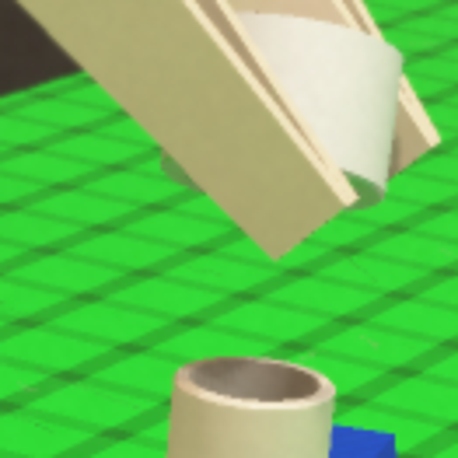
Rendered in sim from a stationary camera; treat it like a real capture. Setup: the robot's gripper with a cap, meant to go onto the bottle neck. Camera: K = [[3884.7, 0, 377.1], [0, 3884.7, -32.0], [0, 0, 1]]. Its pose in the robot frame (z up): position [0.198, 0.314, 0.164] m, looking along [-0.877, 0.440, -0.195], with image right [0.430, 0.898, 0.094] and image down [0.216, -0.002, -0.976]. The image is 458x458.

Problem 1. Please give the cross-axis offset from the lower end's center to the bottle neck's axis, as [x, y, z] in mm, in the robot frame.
[0.0, 0.1, 0.0]
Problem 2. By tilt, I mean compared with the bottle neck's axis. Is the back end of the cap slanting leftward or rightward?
It slants rightward.
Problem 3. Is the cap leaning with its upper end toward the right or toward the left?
Its upper end is leaning toward the right.
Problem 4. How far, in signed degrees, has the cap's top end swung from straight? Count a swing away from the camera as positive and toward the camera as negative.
+27°
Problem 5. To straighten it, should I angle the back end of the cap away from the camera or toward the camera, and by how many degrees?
Toward the camera, 27 degrees
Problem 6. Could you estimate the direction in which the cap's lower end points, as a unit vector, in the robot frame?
[0.39, -0.24, -0.89]
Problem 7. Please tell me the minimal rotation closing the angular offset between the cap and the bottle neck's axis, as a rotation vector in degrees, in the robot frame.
[14, 23, 0]
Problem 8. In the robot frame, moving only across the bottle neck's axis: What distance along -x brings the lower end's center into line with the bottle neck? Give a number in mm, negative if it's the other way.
0.0
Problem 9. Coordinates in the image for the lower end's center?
[271, 184]
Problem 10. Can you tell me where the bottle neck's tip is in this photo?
[254, 380]
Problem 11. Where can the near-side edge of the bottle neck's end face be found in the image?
[252, 405]
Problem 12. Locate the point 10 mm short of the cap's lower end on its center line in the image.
[289, 62]
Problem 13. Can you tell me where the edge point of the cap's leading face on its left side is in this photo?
[159, 168]
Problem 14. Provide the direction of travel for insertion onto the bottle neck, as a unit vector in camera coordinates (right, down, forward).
[-0.09, 0.98, 0.19]
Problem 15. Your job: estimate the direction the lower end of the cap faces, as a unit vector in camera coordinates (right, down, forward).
[-0.13, 0.95, -0.28]
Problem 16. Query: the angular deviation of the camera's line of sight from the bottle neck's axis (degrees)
73
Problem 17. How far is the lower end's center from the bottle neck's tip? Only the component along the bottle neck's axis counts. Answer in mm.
16.2 mm
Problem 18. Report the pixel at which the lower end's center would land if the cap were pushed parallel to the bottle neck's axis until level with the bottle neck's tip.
[254, 380]
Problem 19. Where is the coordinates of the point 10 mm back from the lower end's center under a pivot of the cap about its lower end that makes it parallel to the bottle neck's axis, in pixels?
[283, 60]
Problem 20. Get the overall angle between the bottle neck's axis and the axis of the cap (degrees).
27
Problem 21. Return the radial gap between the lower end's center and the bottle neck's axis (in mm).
0.1
